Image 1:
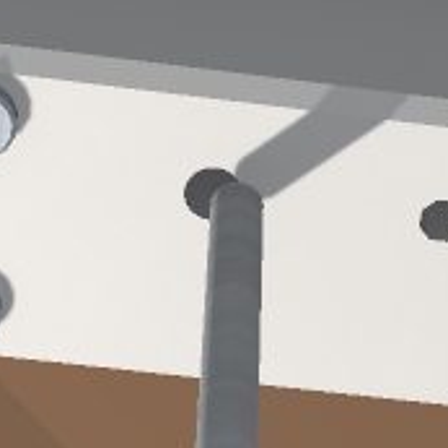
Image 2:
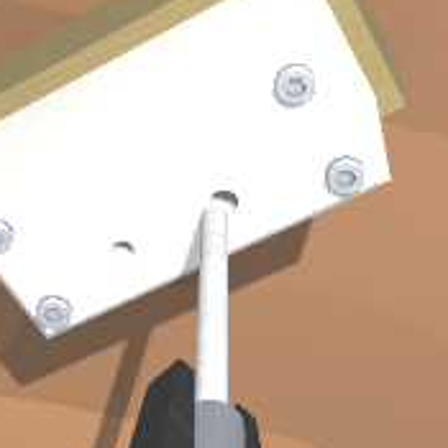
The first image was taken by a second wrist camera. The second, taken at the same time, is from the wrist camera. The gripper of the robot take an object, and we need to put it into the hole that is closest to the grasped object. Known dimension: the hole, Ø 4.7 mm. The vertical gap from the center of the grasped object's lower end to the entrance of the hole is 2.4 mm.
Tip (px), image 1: (237, 205)
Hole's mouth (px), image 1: (213, 193)
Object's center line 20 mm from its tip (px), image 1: (231, 338)
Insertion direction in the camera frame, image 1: [-0.03, -0.58, 0.81]
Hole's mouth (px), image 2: (223, 202)
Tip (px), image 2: (214, 217)
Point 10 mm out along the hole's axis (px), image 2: (222, 235)
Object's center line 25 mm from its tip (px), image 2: (212, 301)
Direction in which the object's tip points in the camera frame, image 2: [0.00, -0.60, 0.80]
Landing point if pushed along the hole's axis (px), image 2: (215, 209)
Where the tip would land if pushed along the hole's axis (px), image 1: (236, 191)
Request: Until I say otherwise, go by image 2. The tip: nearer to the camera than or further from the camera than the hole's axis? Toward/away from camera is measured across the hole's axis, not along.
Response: Further
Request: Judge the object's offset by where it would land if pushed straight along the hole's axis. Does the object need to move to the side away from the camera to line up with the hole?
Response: No
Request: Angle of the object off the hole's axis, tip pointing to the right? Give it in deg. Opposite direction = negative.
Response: -1
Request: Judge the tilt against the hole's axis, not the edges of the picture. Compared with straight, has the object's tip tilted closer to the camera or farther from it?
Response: Farther from the camera.
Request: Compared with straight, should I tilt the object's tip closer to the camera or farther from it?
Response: Closer to the camera.
